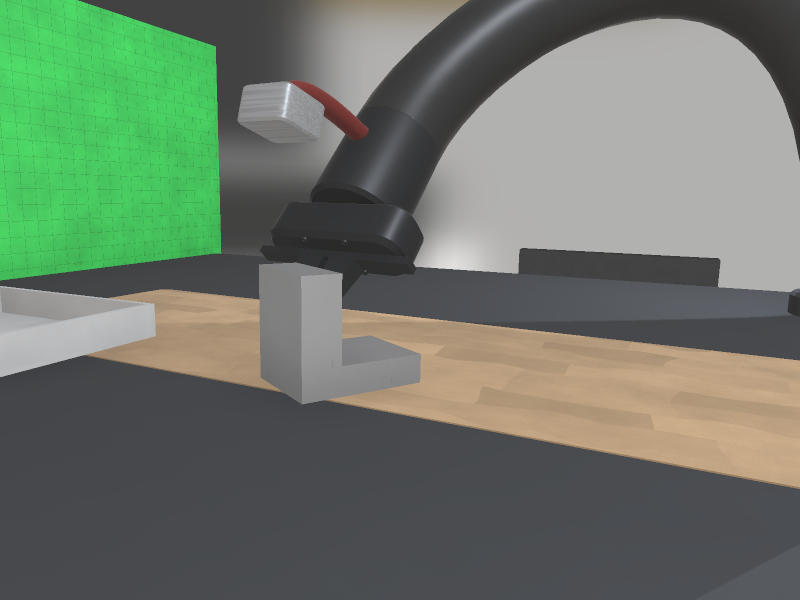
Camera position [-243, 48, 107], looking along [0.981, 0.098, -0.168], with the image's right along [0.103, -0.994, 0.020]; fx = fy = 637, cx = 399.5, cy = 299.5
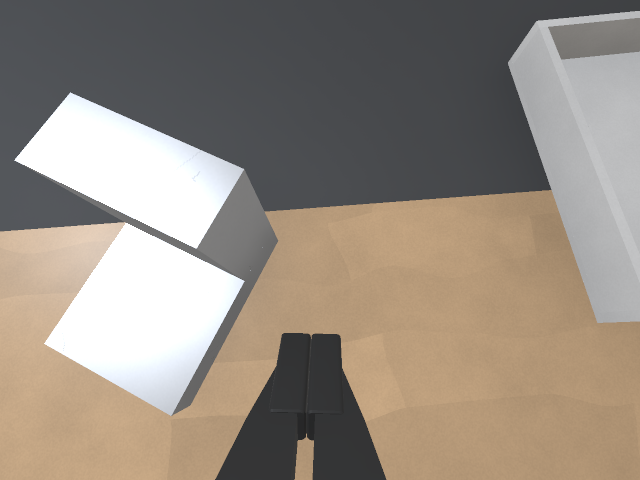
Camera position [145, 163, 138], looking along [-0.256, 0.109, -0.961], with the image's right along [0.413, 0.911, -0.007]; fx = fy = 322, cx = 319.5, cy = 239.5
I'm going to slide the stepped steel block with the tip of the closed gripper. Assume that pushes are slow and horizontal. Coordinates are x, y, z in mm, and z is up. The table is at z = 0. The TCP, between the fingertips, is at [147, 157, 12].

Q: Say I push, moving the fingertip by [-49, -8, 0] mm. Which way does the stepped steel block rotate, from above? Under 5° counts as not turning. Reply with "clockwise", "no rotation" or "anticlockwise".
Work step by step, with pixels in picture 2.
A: The push goes from [311, 346] to [245, 239].
In picture 2, it goes mostly up.
The center of mass is at [172, 251]. Projected to the push's height, it's at [186, 258].
The push's line passes right of the center of mass.
Pushing up, right of the center of mass, turns it counterclockwise.
Answer: anticlockwise
